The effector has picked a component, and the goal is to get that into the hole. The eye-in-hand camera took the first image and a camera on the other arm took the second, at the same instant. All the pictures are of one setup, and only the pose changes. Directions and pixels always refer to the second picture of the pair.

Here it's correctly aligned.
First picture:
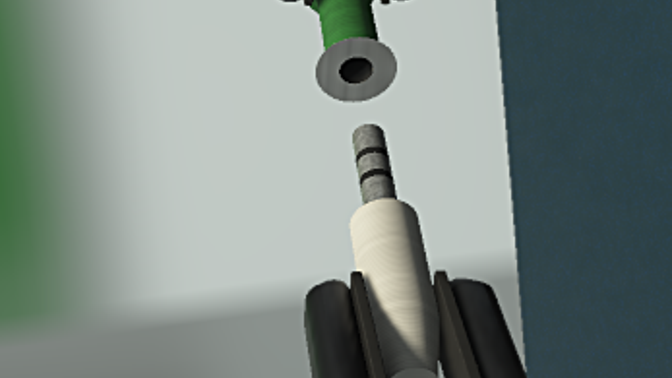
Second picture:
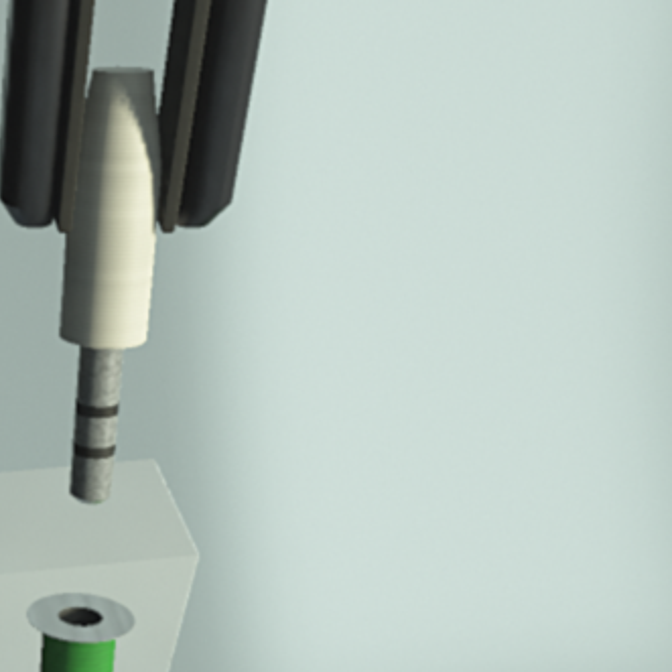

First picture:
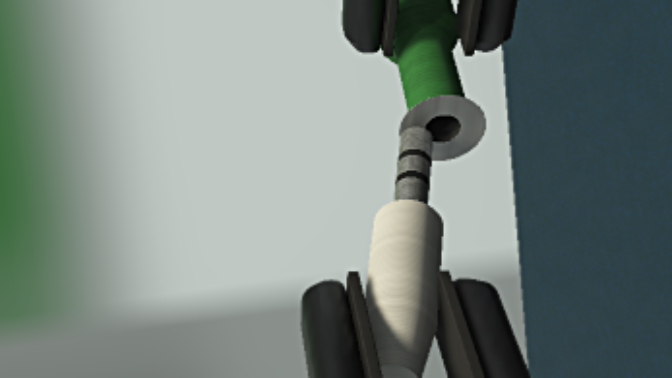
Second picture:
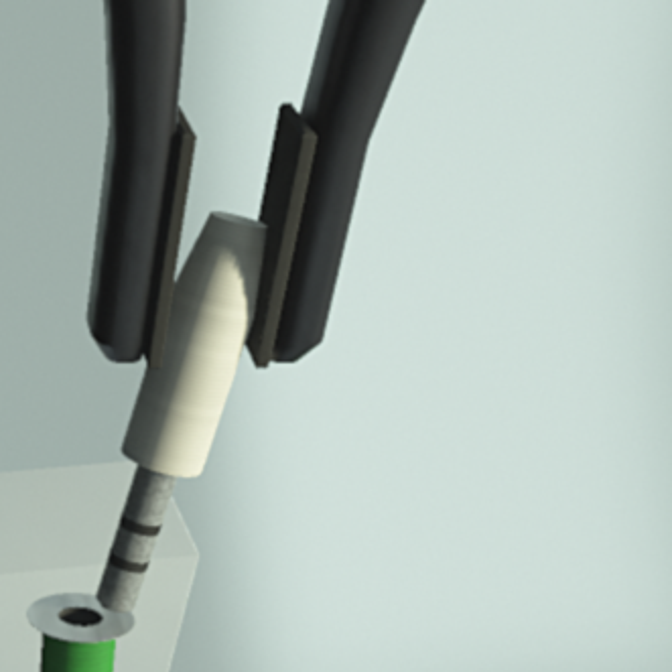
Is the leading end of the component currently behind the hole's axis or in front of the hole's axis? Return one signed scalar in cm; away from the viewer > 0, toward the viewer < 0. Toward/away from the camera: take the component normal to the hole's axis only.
0.09

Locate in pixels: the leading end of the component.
[113, 606]

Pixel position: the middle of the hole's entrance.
[80, 617]
